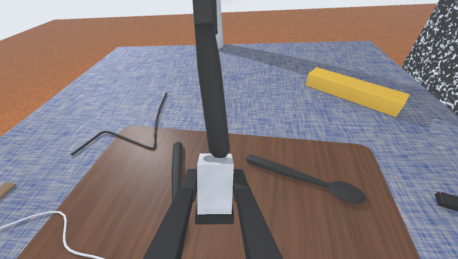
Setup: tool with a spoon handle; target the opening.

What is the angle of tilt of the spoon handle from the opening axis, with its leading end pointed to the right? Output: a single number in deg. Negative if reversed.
8
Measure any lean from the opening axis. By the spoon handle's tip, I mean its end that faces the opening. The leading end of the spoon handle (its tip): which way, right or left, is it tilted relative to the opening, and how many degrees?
Right, 8°
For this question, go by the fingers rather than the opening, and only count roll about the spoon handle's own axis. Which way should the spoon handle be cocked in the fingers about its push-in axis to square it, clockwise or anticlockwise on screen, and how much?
anticlockwise, 23°
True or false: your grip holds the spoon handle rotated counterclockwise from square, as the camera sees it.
False
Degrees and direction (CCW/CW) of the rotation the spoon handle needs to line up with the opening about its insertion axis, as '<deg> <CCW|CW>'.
29 CCW
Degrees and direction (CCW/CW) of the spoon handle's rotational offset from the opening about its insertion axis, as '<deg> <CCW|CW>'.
29 CW
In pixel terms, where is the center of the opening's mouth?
(215, 158)
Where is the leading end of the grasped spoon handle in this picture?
(220, 156)
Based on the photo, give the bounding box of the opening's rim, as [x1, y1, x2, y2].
[203, 155, 228, 162]
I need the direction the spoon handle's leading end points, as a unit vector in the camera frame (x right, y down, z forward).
[0.10, 0.96, 0.26]
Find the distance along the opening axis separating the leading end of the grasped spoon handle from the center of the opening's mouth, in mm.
2
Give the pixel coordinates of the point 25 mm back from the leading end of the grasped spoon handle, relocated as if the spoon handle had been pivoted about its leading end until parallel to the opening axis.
(221, 119)
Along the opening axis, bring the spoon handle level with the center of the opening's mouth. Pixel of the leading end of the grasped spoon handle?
(220, 158)
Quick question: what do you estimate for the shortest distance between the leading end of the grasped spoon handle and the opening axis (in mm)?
3
